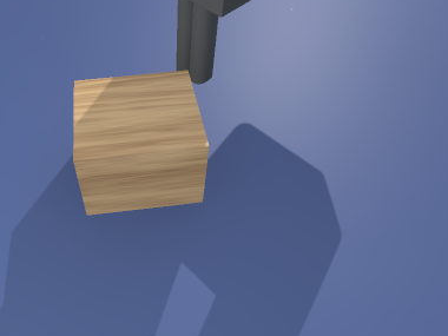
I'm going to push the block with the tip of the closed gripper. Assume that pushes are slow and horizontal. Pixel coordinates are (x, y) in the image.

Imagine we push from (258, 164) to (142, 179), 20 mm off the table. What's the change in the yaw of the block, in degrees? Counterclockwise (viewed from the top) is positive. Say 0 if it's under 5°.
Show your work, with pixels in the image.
In the image, it goes mostly left.
The center of mass is at (138, 141).
The push's line passes below the center of mass.
Pushing left, below the center of mass, turns it clockwise.
Answer: -40
